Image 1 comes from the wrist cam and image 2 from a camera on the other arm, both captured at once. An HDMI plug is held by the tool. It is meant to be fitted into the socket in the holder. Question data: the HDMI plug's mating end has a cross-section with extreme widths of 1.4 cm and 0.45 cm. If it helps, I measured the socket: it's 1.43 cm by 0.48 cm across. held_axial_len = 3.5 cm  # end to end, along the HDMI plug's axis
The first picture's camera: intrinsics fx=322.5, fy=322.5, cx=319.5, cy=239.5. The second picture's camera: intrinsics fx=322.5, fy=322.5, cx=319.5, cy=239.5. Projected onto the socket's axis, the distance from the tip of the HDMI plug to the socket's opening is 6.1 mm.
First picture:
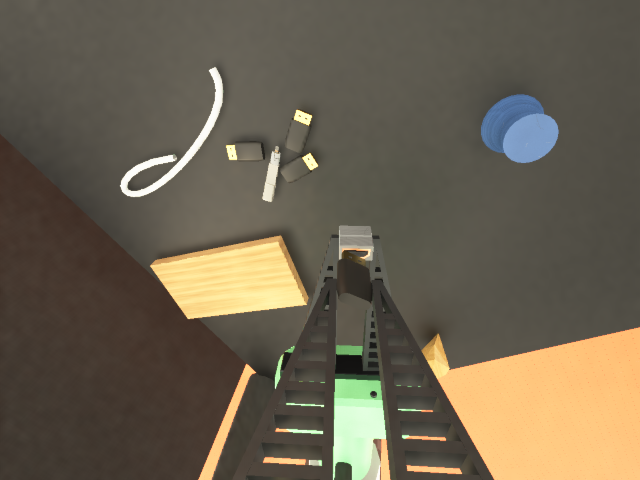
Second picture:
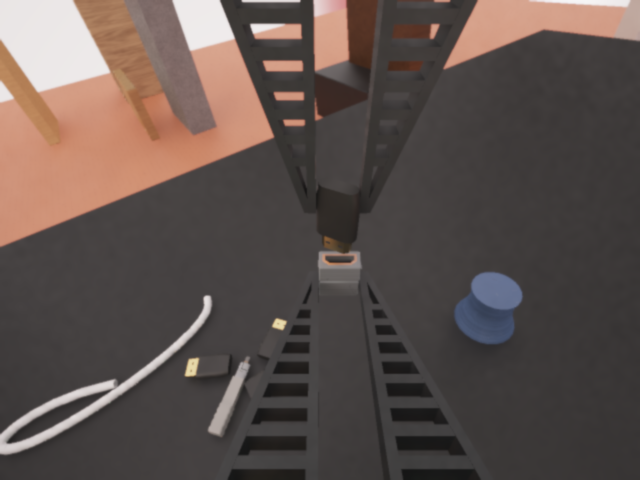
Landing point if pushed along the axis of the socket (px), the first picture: (352, 250)

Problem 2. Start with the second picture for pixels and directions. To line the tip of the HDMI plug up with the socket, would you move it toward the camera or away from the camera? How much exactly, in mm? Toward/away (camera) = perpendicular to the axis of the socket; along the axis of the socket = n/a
1.6 mm toward
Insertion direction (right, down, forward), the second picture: [0.00, 0.70, 0.71]

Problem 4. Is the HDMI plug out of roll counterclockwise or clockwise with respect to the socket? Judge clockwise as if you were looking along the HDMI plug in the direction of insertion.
Clockwise

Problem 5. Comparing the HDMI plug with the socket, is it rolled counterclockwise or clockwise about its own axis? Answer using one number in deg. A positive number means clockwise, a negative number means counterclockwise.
27
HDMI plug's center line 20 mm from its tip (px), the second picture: (337, 215)
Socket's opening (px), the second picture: (339, 259)
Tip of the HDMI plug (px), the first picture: (352, 257)
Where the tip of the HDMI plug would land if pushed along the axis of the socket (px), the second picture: (335, 256)
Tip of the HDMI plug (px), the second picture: (335, 247)
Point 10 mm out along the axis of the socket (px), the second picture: (340, 244)
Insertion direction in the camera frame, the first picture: [0.06, -0.56, 0.82]
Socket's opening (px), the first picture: (356, 253)
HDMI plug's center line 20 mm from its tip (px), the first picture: (353, 280)
